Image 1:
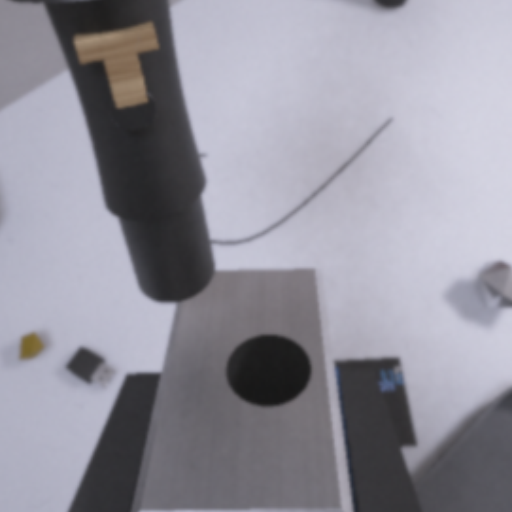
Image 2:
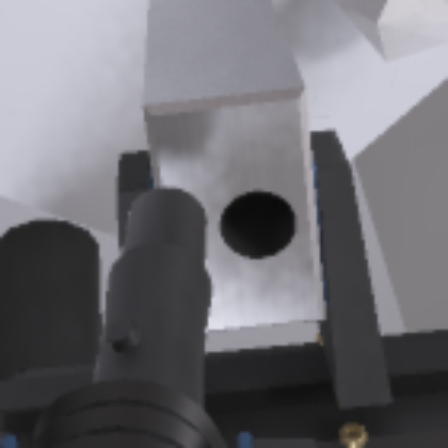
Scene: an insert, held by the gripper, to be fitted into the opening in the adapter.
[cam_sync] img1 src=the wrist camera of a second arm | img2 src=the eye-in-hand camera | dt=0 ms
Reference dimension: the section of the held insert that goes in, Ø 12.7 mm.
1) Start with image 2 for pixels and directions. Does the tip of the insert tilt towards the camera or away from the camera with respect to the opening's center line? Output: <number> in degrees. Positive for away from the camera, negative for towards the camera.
-3
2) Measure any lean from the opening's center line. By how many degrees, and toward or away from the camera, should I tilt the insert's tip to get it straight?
3 degrees, away from the camera.
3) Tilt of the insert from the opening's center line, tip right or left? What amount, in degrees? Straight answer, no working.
right, 4°
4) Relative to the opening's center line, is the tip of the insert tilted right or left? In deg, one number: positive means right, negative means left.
4
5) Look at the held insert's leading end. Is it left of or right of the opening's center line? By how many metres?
left, 0.0148 m
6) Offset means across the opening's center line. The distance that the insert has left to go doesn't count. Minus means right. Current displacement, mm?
14.8 mm
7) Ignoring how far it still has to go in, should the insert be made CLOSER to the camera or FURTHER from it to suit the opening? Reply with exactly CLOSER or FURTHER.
FURTHER
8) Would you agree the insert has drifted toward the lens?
Yes
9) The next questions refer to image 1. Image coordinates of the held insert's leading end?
(177, 275)
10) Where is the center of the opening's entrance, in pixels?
(268, 367)
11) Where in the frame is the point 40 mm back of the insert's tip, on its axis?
(119, 41)
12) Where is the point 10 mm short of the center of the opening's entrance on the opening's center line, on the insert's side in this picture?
(267, 320)
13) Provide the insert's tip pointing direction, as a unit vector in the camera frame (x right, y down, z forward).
[0.10, 0.87, 0.48]
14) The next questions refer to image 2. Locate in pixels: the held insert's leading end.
(167, 218)
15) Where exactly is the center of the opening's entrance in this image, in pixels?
(258, 225)
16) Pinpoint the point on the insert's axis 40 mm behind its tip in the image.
(144, 410)
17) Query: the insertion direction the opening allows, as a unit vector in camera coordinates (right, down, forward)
[0.02, -0.30, 0.95]
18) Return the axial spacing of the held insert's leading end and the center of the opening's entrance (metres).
0.0107 m
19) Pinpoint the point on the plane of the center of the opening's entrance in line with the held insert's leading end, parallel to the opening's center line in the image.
(167, 186)
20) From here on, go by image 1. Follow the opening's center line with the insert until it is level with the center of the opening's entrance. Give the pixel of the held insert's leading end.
(183, 323)
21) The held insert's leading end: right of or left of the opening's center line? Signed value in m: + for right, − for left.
-0.0131
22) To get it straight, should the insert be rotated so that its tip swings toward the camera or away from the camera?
Toward the camera
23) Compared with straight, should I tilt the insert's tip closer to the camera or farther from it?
Closer to the camera.
